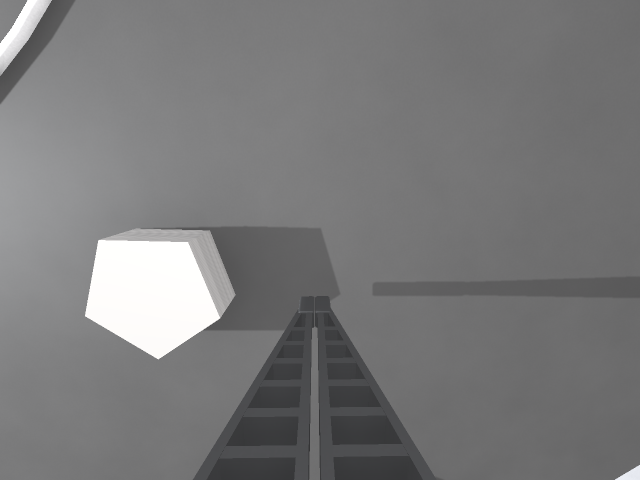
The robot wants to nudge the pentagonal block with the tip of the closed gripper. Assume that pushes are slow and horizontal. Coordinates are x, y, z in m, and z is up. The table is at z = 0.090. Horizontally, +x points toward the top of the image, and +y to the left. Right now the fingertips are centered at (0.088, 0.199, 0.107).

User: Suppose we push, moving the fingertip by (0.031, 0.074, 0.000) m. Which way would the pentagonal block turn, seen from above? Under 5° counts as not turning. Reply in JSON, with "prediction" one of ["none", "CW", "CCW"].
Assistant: {"prediction": "CCW"}

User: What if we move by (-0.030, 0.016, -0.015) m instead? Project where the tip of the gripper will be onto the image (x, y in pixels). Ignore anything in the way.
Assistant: (287, 339)

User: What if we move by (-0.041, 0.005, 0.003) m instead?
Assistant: (304, 376)

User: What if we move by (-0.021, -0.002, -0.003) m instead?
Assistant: (318, 337)
